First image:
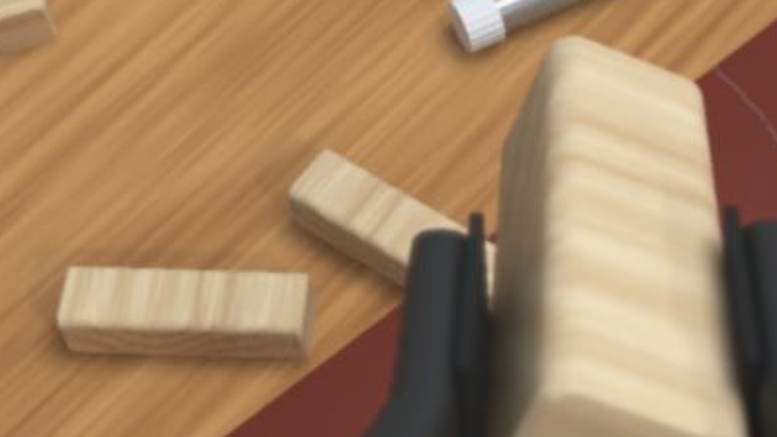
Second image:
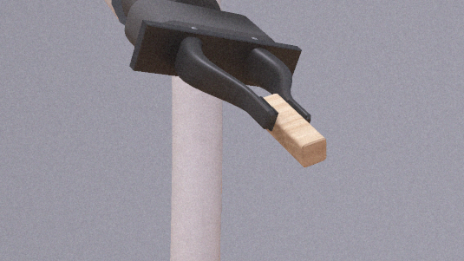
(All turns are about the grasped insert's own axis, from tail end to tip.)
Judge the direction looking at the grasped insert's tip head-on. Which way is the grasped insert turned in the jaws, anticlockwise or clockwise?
Anticlockwise
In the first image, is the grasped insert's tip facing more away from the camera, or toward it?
Away
